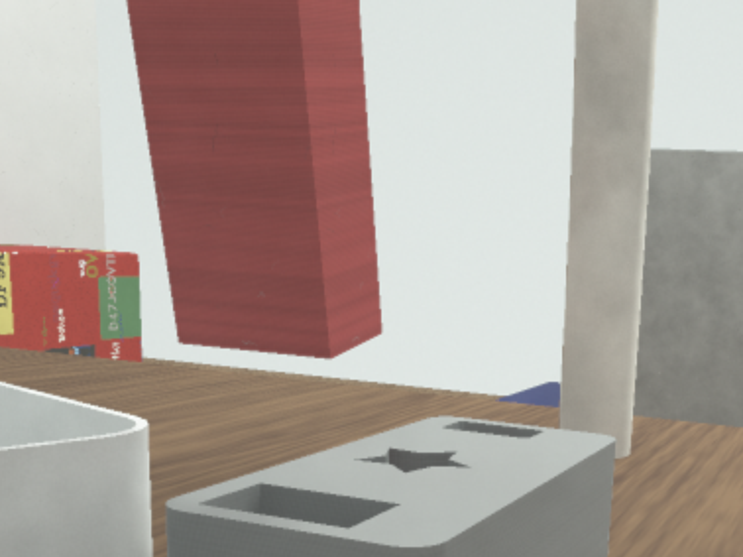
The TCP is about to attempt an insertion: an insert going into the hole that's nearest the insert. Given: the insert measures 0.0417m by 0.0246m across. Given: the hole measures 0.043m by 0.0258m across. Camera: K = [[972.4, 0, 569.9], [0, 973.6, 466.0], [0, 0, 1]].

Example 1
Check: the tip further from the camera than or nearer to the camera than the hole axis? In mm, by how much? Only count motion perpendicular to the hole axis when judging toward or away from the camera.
further, 1.4 mm
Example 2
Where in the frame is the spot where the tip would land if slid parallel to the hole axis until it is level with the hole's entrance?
(283, 502)
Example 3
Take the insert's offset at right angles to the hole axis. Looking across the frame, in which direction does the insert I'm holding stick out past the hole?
To the left.
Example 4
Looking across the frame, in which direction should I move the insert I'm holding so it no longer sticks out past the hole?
To the right.
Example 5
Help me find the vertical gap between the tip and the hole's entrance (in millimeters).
41.8 mm
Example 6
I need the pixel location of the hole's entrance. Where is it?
(301, 504)
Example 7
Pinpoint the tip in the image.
(282, 338)
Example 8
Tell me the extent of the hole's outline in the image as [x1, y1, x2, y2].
[196, 483, 400, 528]
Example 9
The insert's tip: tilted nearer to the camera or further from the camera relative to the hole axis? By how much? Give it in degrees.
further, 9°
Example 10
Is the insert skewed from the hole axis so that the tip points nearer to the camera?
no
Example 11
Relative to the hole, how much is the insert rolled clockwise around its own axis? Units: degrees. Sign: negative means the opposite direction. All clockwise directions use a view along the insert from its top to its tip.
0
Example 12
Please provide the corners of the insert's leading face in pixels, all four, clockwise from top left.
(178, 343), (240, 320), (382, 333), (330, 359)
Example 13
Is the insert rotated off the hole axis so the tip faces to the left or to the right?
right
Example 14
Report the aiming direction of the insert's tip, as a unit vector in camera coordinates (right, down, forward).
[-0.01, 0.92, 0.38]
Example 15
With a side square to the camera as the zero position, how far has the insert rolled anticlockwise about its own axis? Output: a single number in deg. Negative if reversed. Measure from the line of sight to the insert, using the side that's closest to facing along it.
-35
